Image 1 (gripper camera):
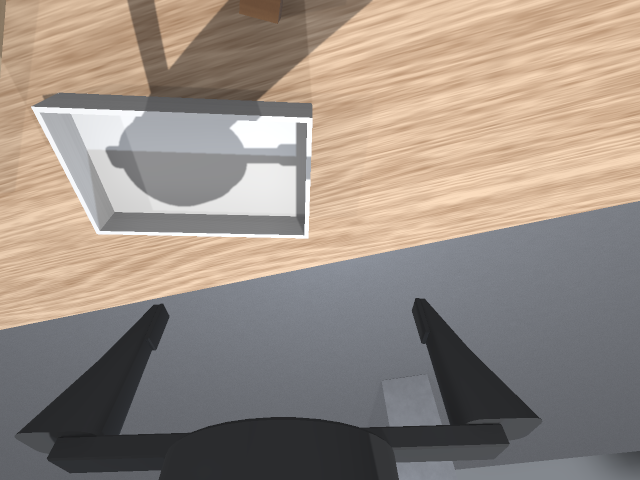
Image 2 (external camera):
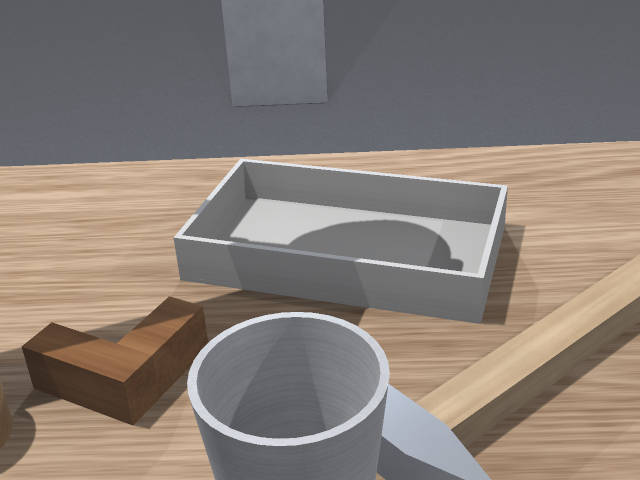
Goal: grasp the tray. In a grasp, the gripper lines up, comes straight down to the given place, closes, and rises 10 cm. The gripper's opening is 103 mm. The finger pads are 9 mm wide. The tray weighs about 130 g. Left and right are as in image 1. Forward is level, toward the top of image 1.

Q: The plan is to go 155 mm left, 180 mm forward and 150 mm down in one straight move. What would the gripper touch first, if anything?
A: The cup
